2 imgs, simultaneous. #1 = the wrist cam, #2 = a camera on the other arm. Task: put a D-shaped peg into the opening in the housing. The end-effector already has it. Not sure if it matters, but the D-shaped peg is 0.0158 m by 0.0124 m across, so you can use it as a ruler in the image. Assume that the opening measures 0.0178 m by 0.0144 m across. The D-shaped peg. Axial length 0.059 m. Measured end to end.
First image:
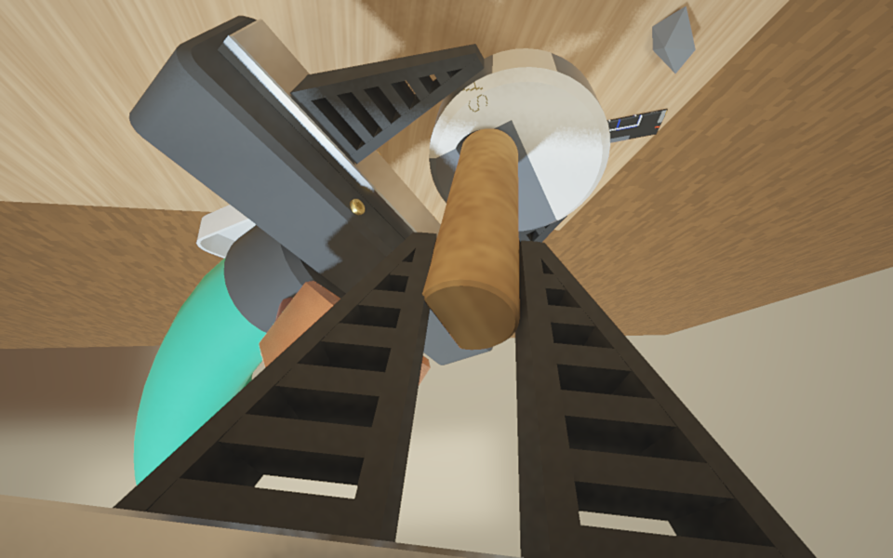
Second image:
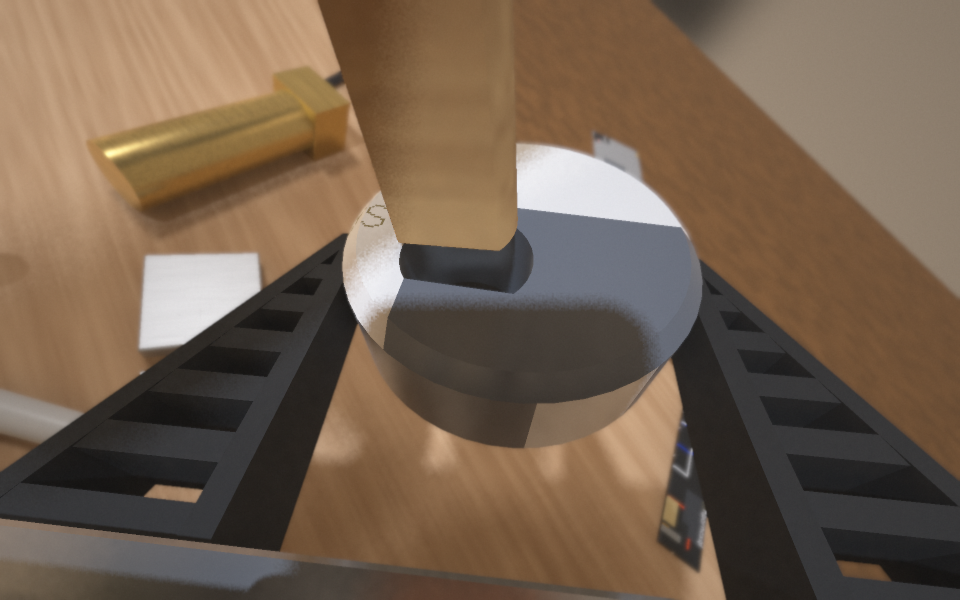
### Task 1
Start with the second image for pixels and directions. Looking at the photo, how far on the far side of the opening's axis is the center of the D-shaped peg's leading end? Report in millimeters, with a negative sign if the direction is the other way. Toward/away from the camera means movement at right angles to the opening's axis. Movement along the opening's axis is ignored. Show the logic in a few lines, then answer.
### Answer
The second image: tip at [457, 226], opening at [466, 255]
The first image: tip at [488, 157], opening at [484, 160]
Let g be the gap along the axis, d the offset away from the second image's camera, and s the offset to the right in the second image
s ≈ -1.1 mm
In the second image it looks 3.7 mm out along the axis: 0.71 g + 0.7 d + 0.01 s = 3.7
In the first image it looks -0.7 mm out along the axis: 0.49 g - 0.58 d + 0.65 s = -0.7
Solving: g = 2.9 mm, d = 2.4 mm
Answer: 2.4

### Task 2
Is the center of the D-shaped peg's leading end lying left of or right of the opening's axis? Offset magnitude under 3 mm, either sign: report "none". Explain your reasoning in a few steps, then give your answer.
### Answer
Tip at [457, 226], opening at [466, 255]
Gap along the axis ≈ 2.8 mm
Pushed straight in, it lands at [458, 242]
Its miss has a component of 8.0 px left
Scale that way ≈ 7.44 px/mm
Offset = 8.0 / 7.44 = 1.1 mm
Answer: none

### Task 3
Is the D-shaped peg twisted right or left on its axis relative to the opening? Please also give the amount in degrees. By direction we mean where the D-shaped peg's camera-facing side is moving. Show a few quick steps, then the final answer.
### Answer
Across its tip, its midline runs from [405, 223] to [512, 230]
Matched to the opening, that would run from [404, 224] to [512, 229]
So it's rolled about 2° left
Answer: left, 2°

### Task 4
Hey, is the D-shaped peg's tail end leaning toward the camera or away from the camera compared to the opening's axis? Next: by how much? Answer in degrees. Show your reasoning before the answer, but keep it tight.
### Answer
If it were straight, the D-shaped peg would be seen about 50° from end-on
It's seen about 51° from end-on
Its tail end leans 51 - 50 = 1° away from the camera, so its tip points toward the camera
Answer: away, 1°

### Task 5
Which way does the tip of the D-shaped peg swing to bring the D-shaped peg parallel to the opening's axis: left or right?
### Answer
left

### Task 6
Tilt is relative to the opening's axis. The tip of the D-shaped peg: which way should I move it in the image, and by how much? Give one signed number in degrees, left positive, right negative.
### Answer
6°
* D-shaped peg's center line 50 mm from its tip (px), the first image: [471, 282]
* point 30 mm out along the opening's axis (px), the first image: [481, 228]
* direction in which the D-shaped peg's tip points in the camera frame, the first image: [0.14, -0.67, 0.73]
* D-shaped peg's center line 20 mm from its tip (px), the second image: [427, 54]
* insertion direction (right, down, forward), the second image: [-0.01, 0.63, 0.78]
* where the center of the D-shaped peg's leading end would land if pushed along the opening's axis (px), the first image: [488, 152]

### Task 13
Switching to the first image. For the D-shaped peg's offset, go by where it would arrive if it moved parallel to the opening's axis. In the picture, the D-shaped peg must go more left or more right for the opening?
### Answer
More left

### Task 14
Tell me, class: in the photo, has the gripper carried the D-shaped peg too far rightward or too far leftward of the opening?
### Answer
It has carried it too far rightward.
